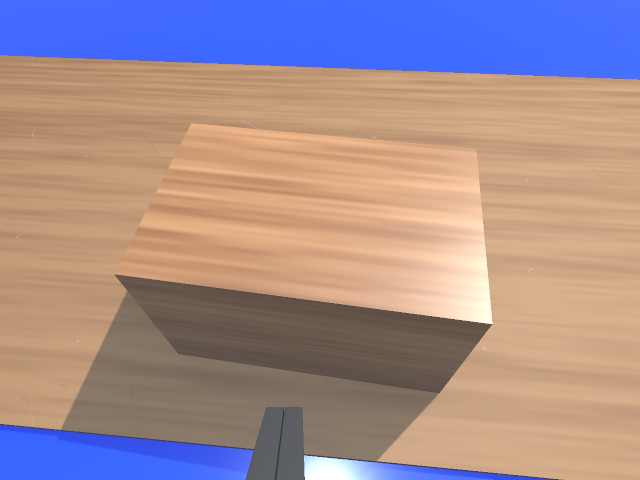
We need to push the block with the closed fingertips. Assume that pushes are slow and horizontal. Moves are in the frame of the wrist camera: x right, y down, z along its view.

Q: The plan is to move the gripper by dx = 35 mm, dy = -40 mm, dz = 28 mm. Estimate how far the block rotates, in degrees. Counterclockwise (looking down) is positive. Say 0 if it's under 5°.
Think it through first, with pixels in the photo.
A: The push goes from (285, 438) to (404, 267).
In the photo, it goes mostly up.
The center of mass is at (316, 259). Projected to the push's height, it's at (315, 247).
The push's line passes right of the center of mass.
Pushing up, right of the center of mass, turns it counterclockwise.
Answer: 30
